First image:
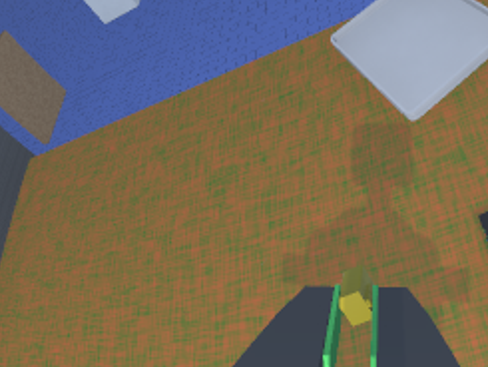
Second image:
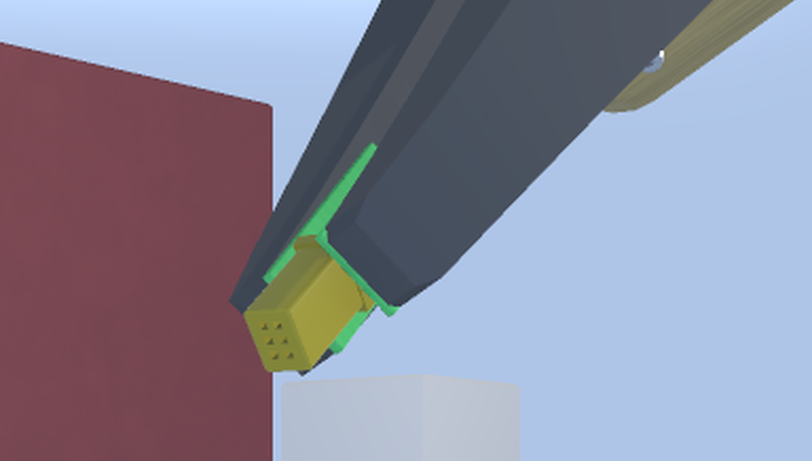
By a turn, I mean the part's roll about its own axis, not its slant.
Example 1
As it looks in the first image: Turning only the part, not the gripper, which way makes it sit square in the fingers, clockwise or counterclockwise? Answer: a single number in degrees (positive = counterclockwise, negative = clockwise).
-27
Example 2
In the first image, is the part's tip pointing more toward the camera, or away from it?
Away
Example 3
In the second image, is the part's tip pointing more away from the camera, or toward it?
Toward
